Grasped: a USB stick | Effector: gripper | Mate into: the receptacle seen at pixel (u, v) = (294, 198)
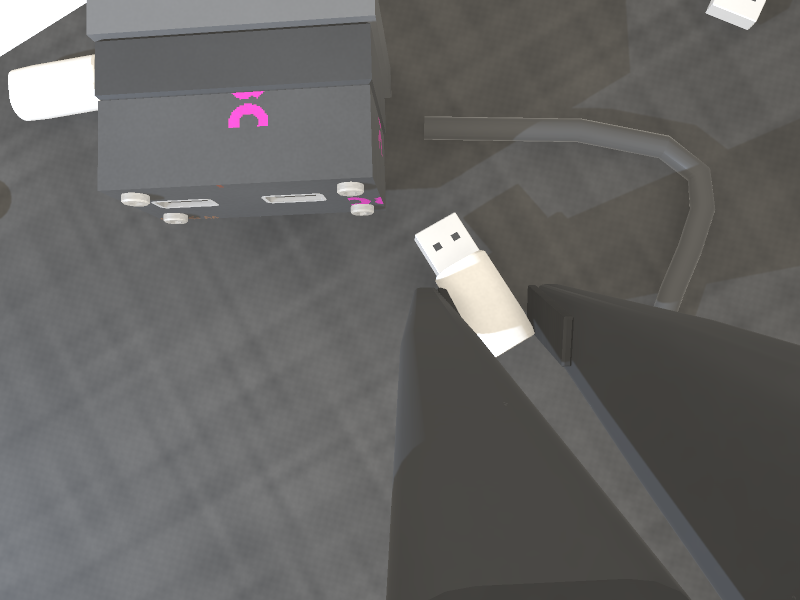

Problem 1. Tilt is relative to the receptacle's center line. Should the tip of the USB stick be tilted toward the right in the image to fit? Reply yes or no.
yes

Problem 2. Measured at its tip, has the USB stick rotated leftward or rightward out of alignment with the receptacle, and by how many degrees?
Leftward, 28.3°

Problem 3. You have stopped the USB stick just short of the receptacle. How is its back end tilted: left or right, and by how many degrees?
Right, 28.3°

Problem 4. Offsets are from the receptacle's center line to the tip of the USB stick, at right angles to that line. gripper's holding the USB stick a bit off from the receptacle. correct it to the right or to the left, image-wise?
to the left

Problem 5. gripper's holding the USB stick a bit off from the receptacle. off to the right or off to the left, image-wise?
to the right

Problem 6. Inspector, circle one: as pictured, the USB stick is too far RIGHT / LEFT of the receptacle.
Right

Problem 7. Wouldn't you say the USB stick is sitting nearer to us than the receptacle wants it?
No

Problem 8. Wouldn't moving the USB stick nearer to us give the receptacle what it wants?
Yes

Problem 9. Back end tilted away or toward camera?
toward
